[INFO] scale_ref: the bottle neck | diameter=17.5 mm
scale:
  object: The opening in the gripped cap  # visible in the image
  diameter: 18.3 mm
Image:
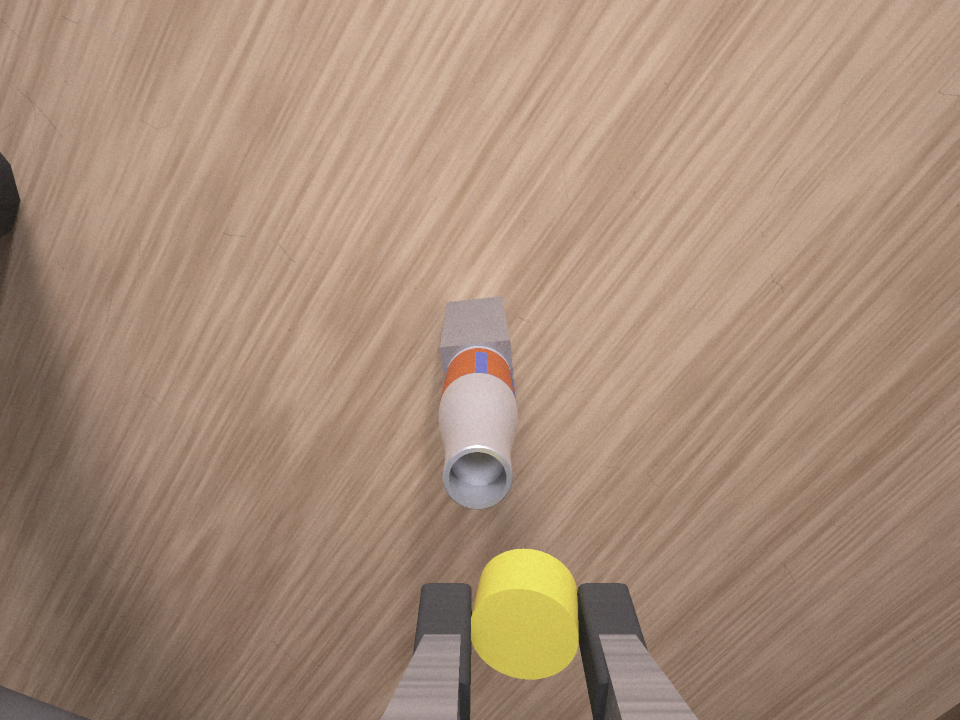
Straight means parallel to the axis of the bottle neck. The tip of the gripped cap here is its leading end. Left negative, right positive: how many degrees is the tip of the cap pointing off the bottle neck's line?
9°
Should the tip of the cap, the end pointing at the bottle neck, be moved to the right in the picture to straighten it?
No
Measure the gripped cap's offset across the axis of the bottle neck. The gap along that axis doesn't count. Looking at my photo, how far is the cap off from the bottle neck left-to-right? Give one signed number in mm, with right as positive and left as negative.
+9.8 mm
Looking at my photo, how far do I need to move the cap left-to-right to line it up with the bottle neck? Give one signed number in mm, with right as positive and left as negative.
-9.8 mm
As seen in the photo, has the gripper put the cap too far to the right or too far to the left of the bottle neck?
It has put it too far to the right.
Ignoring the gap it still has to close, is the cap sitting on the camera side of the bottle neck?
No
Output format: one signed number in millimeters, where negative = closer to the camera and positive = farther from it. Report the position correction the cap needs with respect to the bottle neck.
-14.4
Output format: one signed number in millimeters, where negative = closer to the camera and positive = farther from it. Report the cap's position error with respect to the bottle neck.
14.4
